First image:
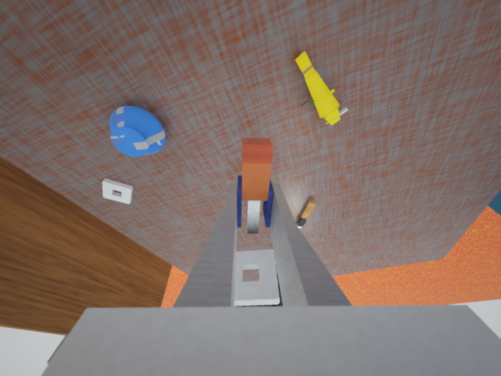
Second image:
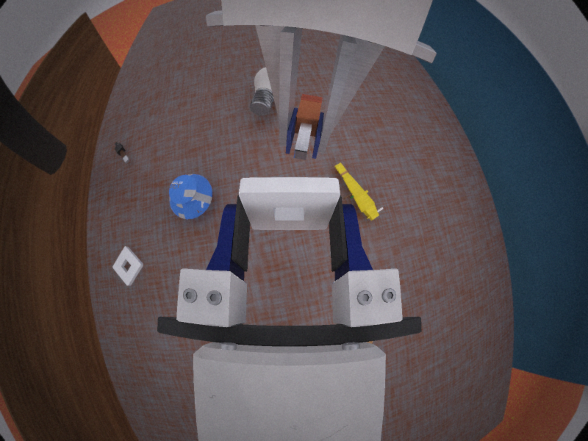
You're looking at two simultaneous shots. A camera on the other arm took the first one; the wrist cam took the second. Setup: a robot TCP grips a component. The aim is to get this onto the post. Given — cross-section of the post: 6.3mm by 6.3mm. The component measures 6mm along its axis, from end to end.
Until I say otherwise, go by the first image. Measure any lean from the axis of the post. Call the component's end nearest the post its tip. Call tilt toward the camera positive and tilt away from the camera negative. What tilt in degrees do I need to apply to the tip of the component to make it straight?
-6.0°

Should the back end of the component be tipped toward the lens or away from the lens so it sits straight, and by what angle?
Toward the lens, 6.0°

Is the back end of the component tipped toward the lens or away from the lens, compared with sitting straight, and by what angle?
Away from the lens, 6.0°

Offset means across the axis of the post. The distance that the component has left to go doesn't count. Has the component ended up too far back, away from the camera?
No

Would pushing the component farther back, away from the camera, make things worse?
No

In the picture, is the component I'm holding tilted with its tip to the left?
Yes
